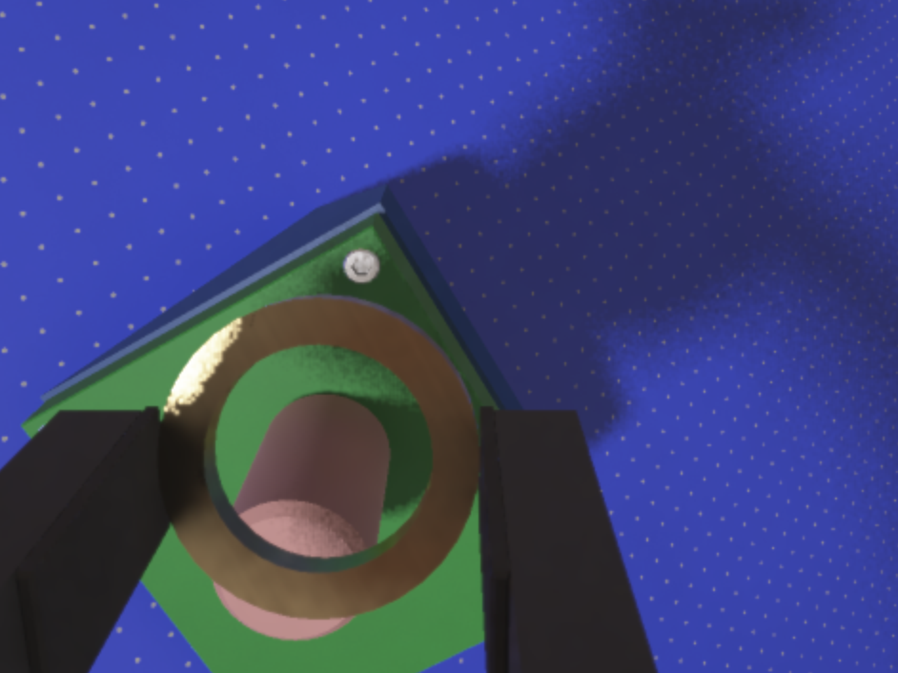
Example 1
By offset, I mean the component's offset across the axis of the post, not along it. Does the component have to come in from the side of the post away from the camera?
No
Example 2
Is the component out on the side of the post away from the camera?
No
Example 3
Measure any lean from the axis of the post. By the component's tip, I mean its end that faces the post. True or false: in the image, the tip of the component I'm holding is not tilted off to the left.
True
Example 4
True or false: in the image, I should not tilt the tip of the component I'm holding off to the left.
False
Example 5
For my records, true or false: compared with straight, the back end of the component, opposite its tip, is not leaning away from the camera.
True
